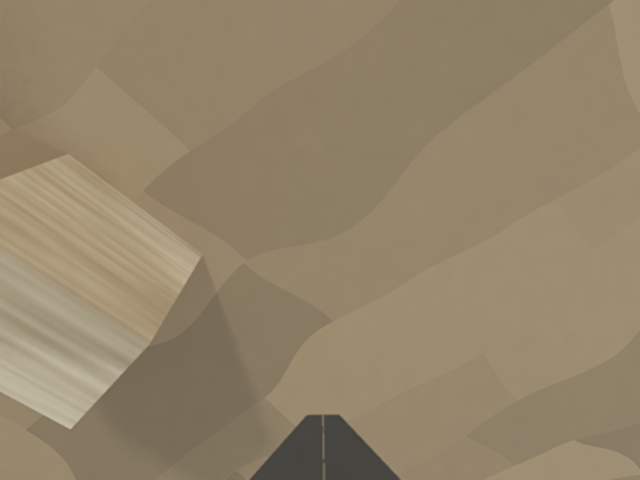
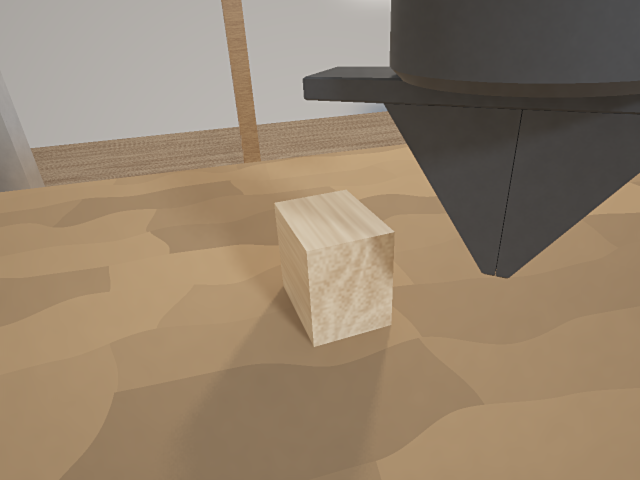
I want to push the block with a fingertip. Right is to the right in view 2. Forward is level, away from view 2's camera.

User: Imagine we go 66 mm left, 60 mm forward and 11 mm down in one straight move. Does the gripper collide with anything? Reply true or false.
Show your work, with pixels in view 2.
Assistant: Path of the gripper's tip: (496, 271) to (286, 223)
Height above the table: 47 mm to 37 mm
After 40 mm, a finger hits the block at (374, 236).
Answer: true
